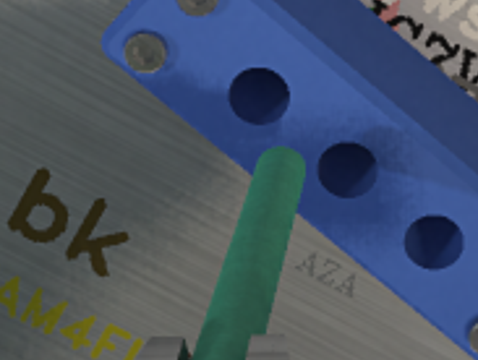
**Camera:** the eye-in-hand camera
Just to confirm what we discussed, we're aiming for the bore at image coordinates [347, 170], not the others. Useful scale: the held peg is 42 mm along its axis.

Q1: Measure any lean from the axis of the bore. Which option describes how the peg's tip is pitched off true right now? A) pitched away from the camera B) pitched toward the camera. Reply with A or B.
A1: B

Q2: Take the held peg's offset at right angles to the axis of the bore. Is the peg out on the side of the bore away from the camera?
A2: No

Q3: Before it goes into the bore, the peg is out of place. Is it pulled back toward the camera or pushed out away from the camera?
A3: Pulled back

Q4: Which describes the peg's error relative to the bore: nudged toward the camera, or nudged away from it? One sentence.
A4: It's nudged toward the camera.

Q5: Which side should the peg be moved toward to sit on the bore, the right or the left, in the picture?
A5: right

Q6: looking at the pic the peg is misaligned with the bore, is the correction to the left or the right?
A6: to the right
